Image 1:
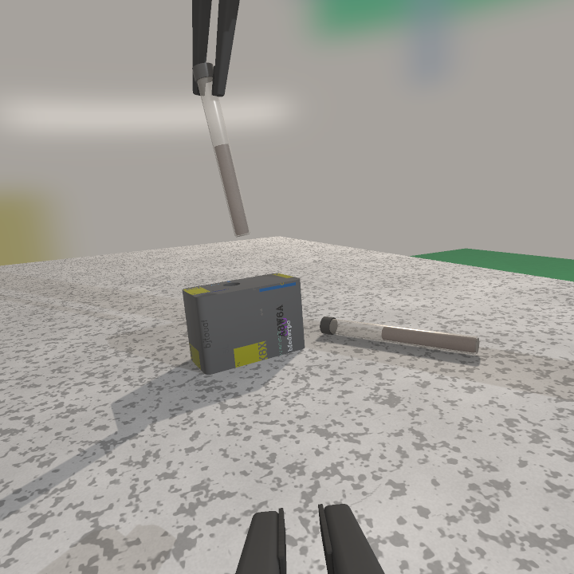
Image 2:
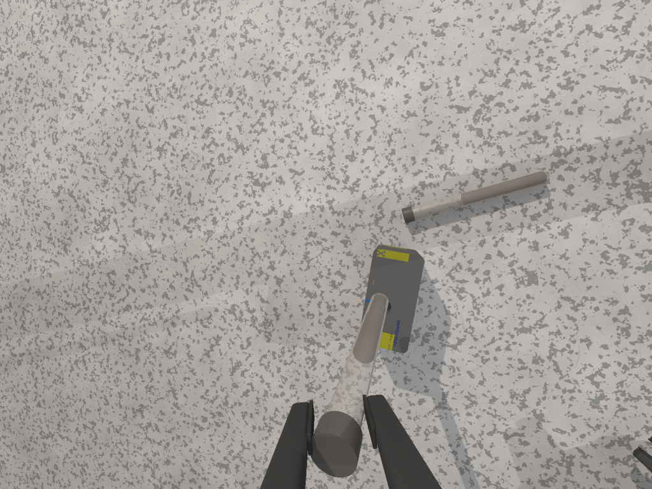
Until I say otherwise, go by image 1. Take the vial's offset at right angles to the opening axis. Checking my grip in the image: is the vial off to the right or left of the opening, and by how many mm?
Right, 9.4 mm

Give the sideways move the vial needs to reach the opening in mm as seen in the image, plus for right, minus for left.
-9.4 mm

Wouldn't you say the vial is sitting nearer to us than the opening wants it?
No

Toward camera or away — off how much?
6.9 mm away from the camera.

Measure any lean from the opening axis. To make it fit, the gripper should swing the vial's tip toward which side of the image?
Left

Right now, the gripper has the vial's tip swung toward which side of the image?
Right
